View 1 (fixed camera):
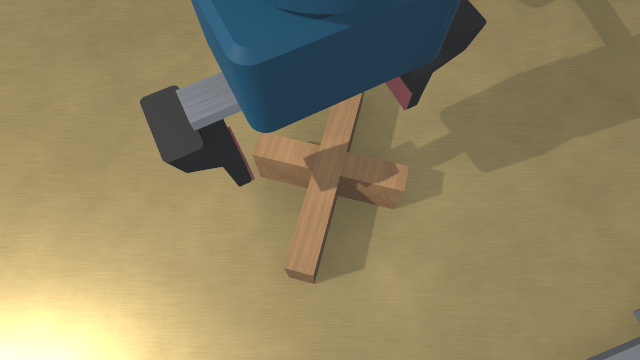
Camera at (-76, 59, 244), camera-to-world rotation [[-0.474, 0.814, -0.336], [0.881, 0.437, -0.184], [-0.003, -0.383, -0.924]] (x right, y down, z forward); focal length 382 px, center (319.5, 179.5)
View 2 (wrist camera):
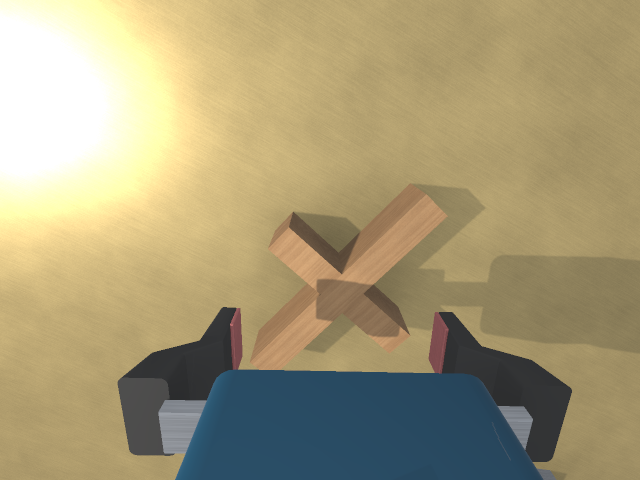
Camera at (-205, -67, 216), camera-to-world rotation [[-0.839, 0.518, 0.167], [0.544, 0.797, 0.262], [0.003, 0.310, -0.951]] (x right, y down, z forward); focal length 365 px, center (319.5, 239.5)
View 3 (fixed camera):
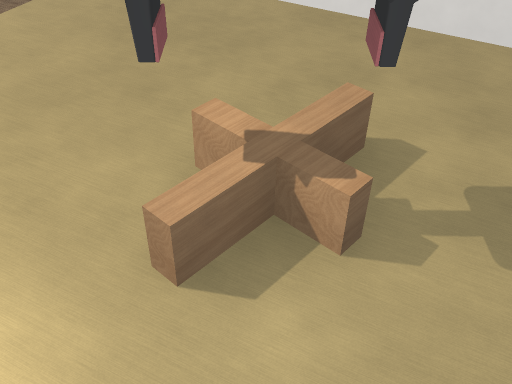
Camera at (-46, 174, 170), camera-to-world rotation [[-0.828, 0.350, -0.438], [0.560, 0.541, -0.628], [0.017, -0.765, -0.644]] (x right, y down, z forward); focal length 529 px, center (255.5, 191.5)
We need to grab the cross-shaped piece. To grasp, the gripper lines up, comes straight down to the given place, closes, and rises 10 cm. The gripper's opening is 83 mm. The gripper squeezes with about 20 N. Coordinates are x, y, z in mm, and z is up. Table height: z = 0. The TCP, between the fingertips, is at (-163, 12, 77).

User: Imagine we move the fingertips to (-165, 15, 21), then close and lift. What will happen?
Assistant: It's held firmly, and lifts cleanly.

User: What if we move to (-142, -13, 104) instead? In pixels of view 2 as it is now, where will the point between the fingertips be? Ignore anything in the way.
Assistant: (253, 352)

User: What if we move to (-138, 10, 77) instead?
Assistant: (288, 357)

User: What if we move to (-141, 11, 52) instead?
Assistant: (297, 325)

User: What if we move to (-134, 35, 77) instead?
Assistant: (310, 399)
